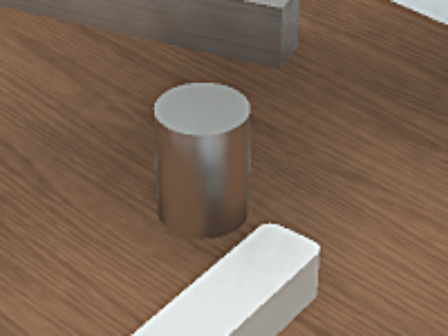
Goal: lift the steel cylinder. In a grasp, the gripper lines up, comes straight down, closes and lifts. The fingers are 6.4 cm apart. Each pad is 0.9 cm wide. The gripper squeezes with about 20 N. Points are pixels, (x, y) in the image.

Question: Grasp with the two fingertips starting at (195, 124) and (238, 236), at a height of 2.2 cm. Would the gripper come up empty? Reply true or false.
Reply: false
